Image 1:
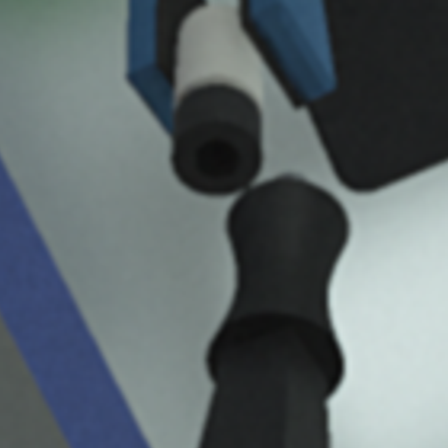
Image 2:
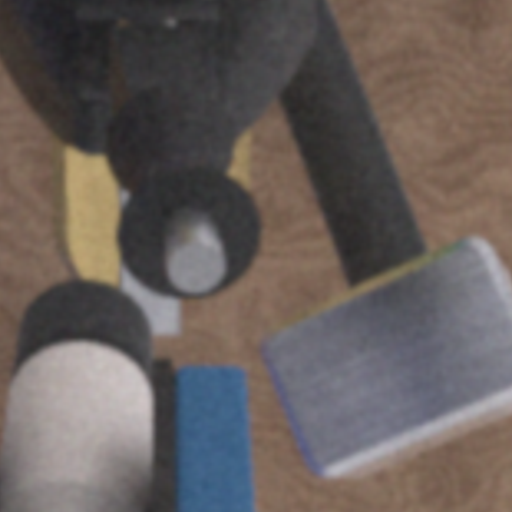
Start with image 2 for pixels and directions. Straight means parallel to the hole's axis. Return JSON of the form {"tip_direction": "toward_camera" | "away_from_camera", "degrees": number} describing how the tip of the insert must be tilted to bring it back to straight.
{"tip_direction": "away_from_camera", "degrees": 2}
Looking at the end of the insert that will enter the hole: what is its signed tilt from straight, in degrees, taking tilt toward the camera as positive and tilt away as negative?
2°
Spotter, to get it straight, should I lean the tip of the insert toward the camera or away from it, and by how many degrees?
Away from the camera, 2°
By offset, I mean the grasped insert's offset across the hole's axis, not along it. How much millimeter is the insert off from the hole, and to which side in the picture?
7 mm to the right
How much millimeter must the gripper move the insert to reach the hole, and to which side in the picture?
7 mm to the left
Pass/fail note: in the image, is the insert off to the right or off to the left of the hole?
Off to the right
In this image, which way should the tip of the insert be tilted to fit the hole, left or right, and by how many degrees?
Left, 4 degrees
